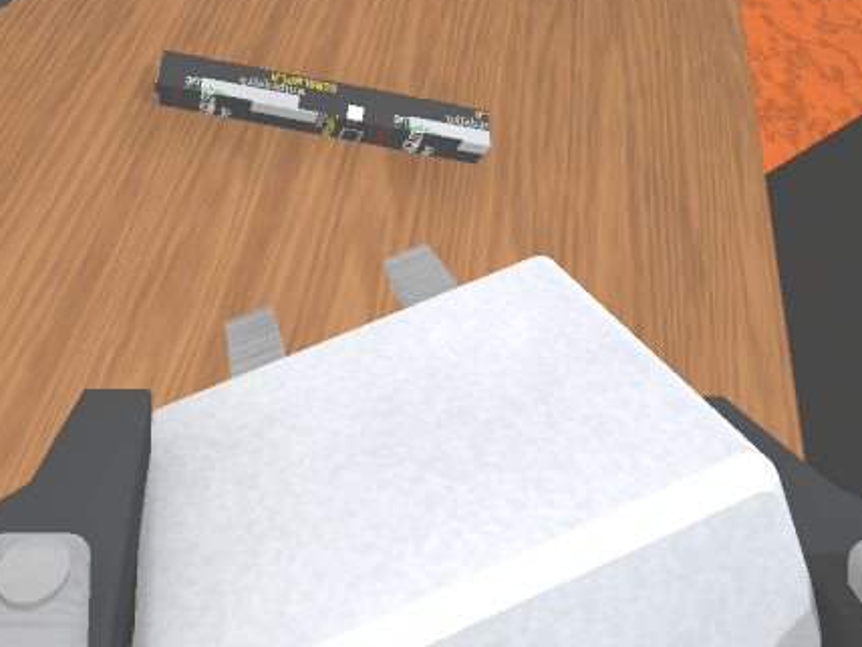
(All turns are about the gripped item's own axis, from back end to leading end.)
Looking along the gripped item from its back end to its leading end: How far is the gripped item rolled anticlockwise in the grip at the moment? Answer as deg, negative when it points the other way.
19.5
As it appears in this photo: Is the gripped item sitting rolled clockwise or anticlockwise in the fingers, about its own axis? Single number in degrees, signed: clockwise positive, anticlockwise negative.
-19.5
